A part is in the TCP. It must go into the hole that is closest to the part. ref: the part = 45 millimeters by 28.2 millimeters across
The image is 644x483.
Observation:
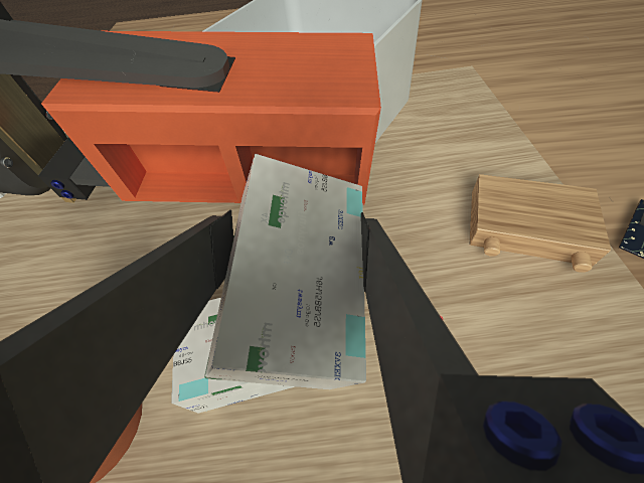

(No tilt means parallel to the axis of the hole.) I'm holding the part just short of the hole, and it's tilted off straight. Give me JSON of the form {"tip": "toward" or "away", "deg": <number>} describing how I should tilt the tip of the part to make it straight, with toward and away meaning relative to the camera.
{"tip": "away", "deg": 2}
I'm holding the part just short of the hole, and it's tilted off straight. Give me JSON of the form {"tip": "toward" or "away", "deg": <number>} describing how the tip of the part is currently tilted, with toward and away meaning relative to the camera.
{"tip": "toward", "deg": 2}
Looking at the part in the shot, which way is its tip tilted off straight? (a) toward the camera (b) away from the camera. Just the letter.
a
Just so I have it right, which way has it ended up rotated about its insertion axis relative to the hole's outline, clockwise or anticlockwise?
Clockwise
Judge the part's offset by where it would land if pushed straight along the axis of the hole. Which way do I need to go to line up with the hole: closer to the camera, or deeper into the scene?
Closer to the camera.
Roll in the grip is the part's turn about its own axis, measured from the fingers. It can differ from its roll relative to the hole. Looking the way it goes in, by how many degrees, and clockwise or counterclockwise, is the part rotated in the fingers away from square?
It's rotated 22° clockwise away from square.
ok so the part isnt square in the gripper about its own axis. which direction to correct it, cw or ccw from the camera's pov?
ccw
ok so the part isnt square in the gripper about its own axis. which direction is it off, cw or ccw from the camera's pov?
cw
